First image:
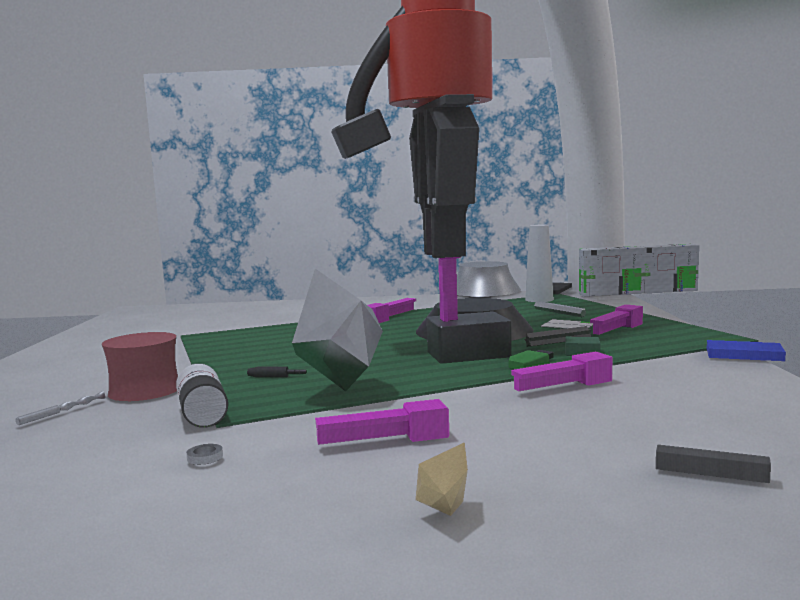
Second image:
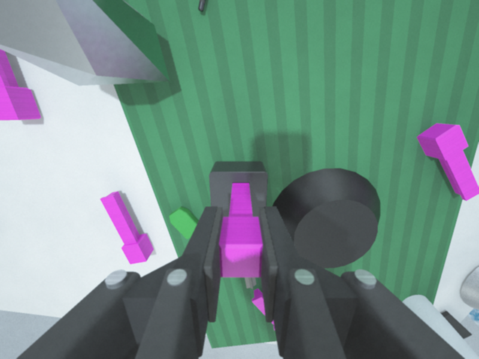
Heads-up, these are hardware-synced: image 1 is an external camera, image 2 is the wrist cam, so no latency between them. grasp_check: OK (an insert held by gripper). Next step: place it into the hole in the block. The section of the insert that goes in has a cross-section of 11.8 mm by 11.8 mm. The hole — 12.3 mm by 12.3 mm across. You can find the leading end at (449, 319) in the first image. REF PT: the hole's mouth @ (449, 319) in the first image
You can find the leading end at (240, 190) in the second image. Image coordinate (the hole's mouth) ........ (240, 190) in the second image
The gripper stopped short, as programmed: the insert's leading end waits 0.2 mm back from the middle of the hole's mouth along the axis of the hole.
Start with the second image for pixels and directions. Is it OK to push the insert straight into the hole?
Yes. It's lined up and straight, so push it straight in.
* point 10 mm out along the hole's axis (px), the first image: (449, 307)
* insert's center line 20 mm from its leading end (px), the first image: (448, 293)
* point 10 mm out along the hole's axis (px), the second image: (240, 196)
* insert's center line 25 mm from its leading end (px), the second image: (240, 207)
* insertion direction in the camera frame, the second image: [0.00, -0.36, 0.93]
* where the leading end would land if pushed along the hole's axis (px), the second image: (240, 190)
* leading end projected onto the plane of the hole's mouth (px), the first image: (449, 319)
